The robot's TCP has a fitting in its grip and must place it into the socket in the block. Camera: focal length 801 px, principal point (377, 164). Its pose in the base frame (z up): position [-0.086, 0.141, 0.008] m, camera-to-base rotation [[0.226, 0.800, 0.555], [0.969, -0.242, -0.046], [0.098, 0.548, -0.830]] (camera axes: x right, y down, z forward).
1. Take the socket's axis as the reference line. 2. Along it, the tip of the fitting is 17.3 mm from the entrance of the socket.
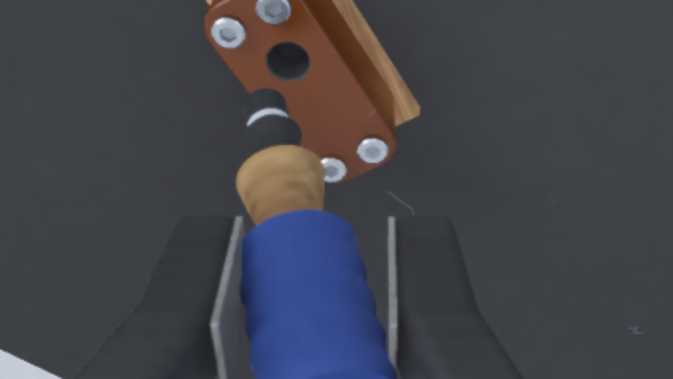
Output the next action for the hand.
Swing the fitting's rear end 15 degrees left and 2 degrees closer to the camera, pivoting on its tip. Shift the fitting 2.8 mm right. Then slide it straight in.

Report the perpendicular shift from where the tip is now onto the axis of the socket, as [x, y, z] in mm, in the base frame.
[1.5, 2.3, 0.2]

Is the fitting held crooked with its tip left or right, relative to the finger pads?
left

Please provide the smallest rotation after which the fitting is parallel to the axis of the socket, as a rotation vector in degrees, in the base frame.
[12, -9, -1]

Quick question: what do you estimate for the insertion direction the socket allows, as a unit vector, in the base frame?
[-0.03, 0.11, -0.99]

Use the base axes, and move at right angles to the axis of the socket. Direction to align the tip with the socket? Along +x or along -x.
+x

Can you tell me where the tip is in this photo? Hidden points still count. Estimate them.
(264, 104)

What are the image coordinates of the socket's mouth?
(288, 61)

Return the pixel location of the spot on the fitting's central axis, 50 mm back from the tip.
(313, 325)

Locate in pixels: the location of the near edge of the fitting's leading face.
(268, 87)

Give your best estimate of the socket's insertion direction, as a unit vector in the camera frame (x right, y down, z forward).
[0.00, -0.60, 0.80]

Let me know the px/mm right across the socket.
5.0

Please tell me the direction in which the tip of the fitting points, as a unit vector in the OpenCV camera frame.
[-0.23, -0.66, 0.71]

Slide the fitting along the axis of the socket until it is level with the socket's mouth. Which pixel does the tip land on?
(274, 57)
